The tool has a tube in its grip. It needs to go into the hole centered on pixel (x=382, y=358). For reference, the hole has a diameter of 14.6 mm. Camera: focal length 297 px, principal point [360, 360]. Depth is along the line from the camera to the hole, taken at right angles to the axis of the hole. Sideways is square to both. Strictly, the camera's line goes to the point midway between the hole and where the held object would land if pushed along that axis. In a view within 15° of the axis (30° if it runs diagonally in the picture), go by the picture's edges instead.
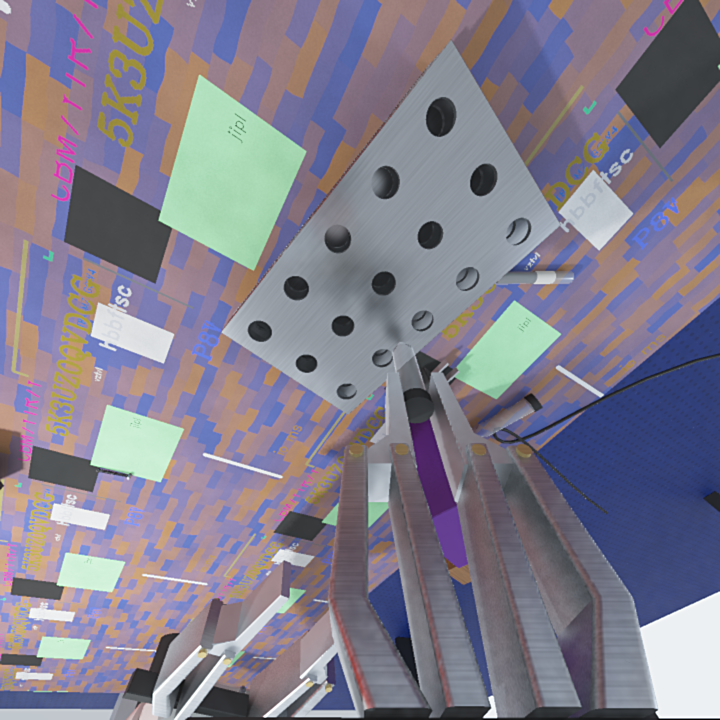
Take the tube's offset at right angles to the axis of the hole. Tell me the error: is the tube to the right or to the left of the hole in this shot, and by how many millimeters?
To the right, 15 millimeters
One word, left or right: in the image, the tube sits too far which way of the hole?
right
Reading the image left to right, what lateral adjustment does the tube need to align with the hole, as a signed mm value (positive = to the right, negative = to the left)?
-15 mm
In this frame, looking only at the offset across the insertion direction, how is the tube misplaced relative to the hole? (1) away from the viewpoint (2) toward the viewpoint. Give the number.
2
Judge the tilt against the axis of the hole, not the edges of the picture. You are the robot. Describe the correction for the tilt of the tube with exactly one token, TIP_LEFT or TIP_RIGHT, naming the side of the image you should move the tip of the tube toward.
TIP_LEFT
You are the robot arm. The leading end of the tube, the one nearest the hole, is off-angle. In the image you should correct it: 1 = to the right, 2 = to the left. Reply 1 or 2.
2
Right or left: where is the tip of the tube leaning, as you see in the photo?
right
